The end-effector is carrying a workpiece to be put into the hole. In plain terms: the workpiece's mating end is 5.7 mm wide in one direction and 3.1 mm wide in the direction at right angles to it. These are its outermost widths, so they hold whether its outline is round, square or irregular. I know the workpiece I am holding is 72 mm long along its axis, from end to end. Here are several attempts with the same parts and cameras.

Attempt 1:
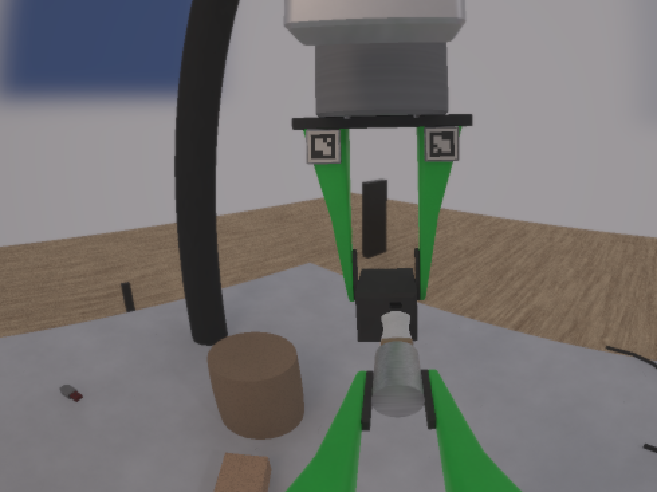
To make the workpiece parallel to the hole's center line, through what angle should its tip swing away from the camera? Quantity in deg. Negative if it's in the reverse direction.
0.0
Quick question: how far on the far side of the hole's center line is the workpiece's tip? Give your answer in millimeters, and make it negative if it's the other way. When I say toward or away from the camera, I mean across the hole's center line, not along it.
0.0
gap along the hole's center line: 10.7 mm

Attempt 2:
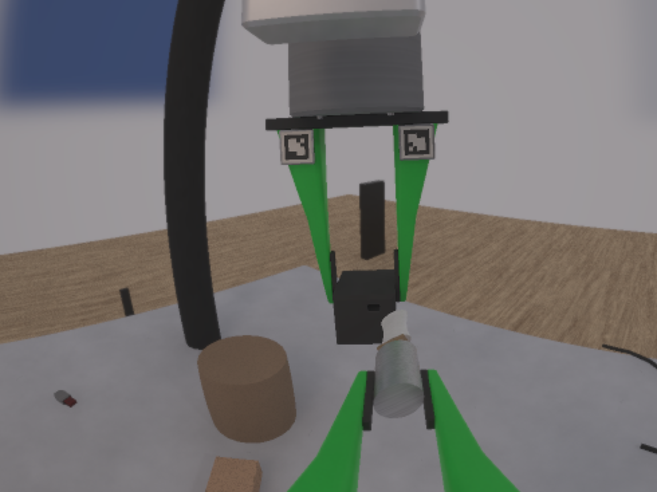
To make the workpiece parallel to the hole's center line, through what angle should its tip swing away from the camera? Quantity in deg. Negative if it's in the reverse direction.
-0.2
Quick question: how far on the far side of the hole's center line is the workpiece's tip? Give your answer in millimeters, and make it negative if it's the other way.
0.3
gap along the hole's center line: 6.8 mm

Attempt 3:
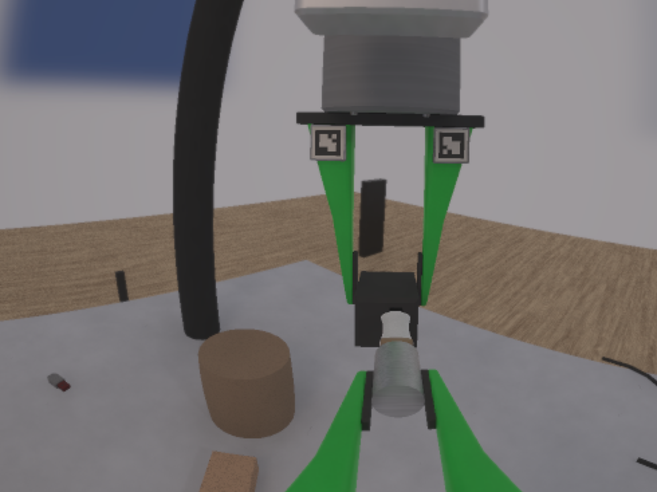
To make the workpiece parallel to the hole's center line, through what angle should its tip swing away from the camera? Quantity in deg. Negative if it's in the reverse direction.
0.2
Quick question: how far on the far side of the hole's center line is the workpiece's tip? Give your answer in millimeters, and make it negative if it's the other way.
0.0
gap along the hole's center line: 3.0 mm

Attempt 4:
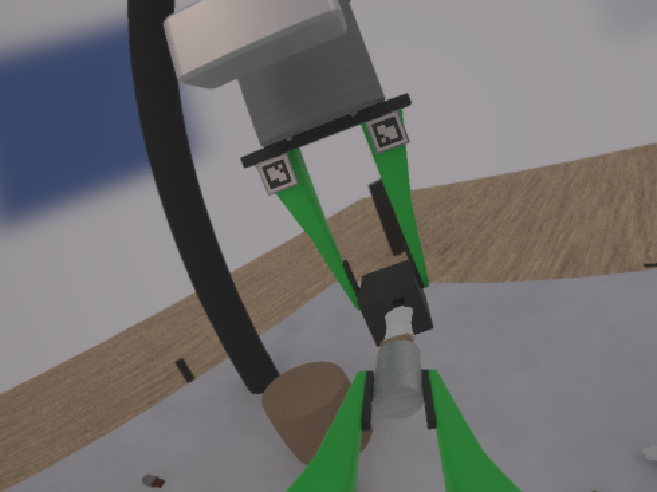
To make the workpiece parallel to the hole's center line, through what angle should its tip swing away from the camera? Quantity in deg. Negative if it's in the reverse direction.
1.4
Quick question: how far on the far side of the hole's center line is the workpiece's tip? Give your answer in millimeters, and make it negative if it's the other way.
0.2
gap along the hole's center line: 9.2 mm

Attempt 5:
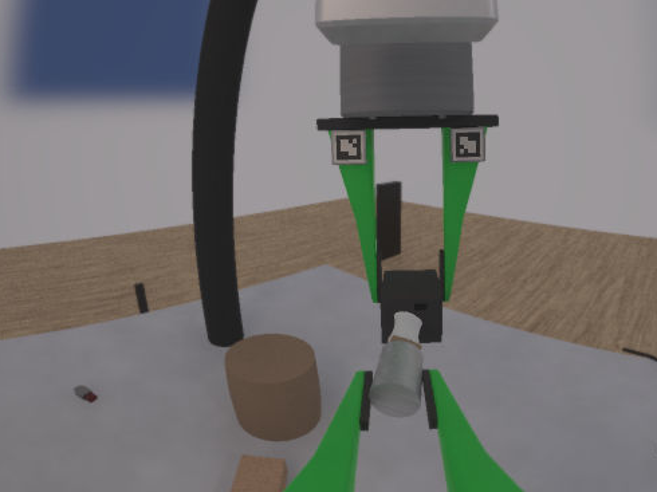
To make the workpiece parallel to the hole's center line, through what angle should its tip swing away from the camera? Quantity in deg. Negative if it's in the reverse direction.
-0.8
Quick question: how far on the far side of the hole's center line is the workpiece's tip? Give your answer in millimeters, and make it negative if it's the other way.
0.1
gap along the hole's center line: 9.5 mm

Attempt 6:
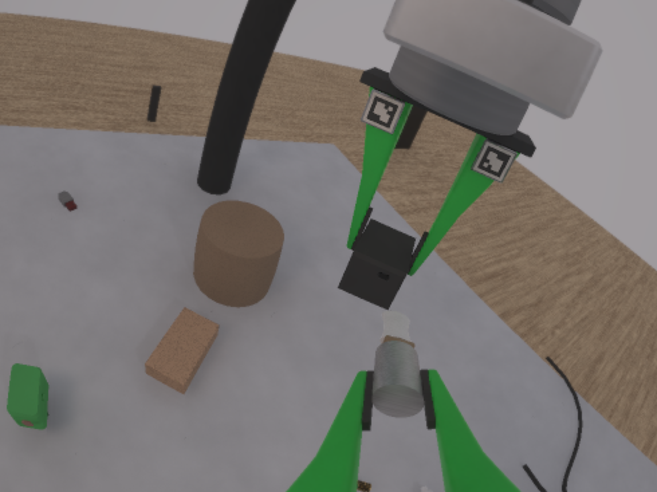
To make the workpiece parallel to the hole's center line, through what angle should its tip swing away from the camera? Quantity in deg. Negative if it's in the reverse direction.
-16.0
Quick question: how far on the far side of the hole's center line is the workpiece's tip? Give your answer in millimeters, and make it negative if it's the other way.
1.2
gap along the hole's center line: 27.1 mm

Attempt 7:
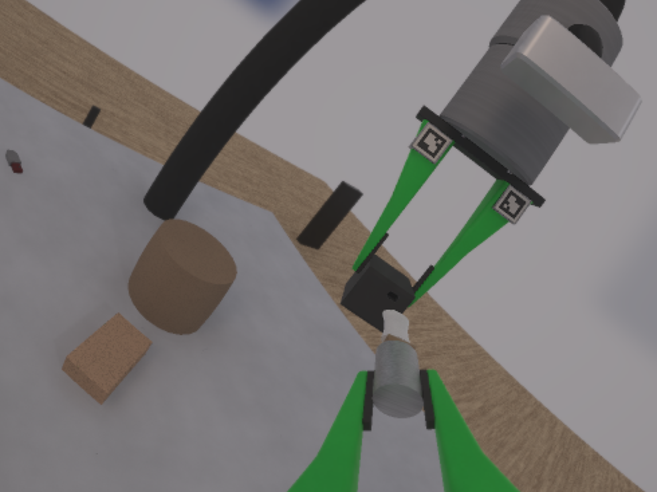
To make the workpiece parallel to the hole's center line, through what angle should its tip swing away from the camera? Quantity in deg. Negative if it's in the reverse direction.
2.9
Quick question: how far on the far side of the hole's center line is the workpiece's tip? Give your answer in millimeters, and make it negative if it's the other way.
-0.2
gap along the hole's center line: 28.9 mm

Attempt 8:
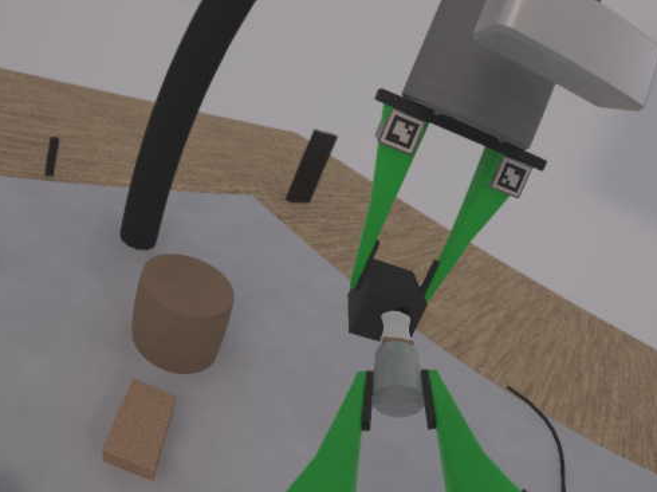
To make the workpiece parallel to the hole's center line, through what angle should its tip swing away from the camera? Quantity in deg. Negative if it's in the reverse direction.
-7.6
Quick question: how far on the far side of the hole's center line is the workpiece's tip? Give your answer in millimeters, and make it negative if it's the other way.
-2.5
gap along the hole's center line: 4.8 mm
